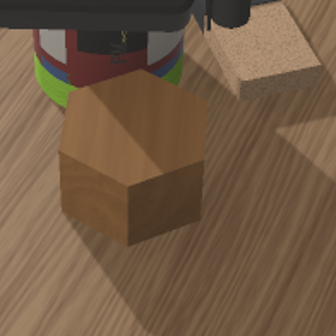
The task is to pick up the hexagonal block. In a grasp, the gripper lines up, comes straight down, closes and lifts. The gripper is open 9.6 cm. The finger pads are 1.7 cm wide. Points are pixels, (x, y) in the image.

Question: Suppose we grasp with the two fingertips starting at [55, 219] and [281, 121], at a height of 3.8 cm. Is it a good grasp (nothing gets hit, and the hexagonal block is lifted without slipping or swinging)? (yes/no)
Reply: no
